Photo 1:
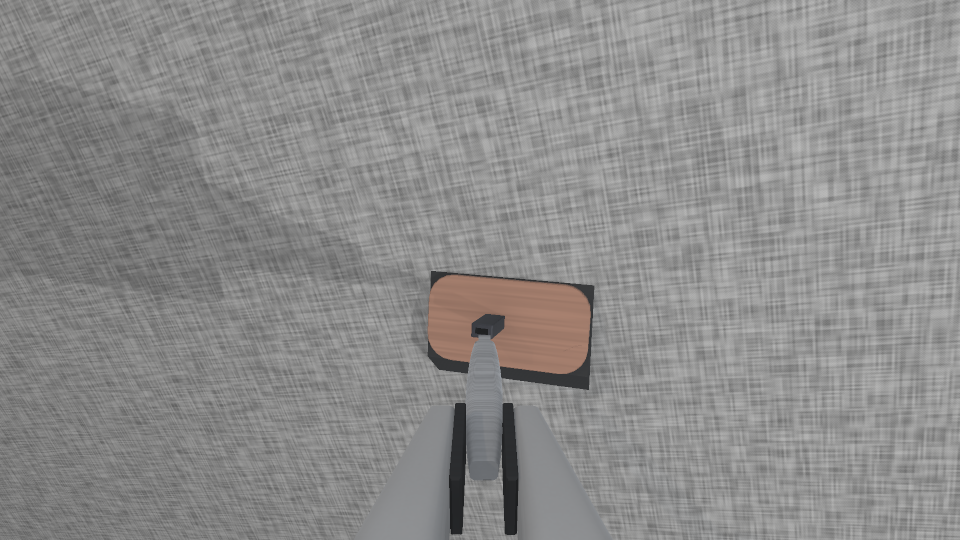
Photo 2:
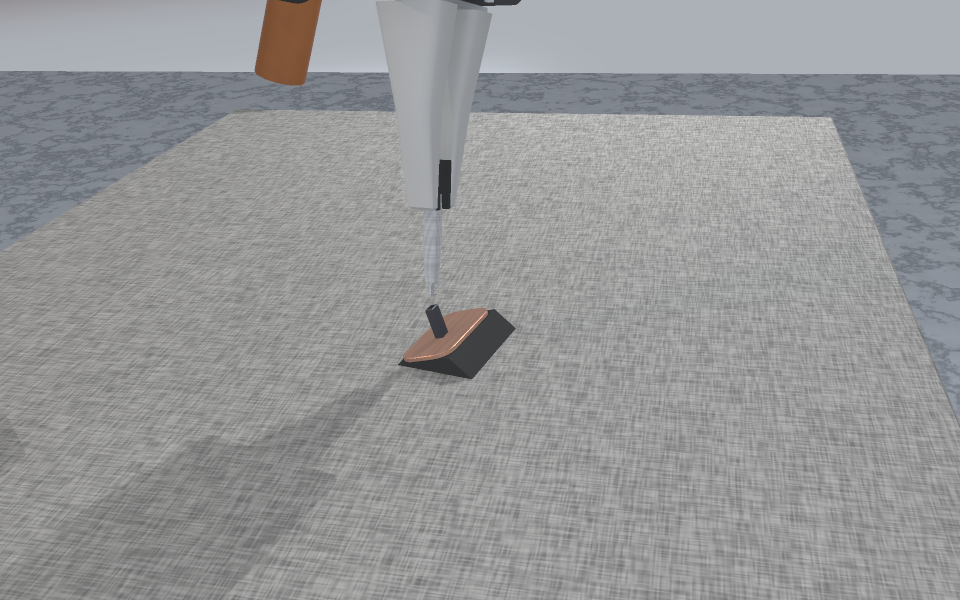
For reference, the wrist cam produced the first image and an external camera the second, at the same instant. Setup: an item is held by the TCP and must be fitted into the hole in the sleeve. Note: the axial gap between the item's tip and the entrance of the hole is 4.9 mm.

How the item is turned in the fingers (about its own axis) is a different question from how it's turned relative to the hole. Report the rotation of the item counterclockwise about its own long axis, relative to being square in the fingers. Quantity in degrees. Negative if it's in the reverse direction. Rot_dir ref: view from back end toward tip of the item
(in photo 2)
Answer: 0

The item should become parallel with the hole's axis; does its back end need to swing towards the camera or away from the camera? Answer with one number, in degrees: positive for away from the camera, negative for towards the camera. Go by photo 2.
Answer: -5

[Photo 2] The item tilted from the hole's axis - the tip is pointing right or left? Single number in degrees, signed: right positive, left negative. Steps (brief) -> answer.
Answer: Tip at (431, 296)
30 mm back along its center line: (432, 238)
If it were straight, that would be at (411, 243)
The difference has a component of 21.4 px right
At about 1.96 px/mm, that's 21.4 / 1.96 = 10.9 mm
Its back end leans asin(10.9 / 30) = 21° that way, so its tip points left
Answer: -21

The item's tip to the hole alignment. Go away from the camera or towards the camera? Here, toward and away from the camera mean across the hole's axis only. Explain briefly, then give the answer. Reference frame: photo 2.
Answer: Photo 2: tip at (431, 296), hole at (431, 307)
Photo 1: tip at (484, 337), hole at (481, 331)
Let g be the gap along the axis, d the offset away from photo 2's camera, and s the offset to the right in photo 2
s ≈ 1.9 mm
In photo 2 it looks 5.2 mm out along the axis: 0.96 g + 0.29 d = 5.2
In photo 1 it looks 0.4 mm out along the axis: 0.34 g - 0.93 d + 0.12 s = 0.4
Solving: g = 4.9 mm, d = 1.6 mm
Answer: towards
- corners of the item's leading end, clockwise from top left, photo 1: (478, 335), (490, 335), (490, 339), (478, 339)
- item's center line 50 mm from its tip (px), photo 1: (484, 443)
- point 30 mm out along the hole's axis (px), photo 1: (450, 354)
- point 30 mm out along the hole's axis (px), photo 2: (411, 253)
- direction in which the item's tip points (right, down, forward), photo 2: [-0.03, 0.98, 0.17]
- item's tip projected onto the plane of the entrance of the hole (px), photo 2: (434, 304)
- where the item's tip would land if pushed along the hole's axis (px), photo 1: (488, 334)
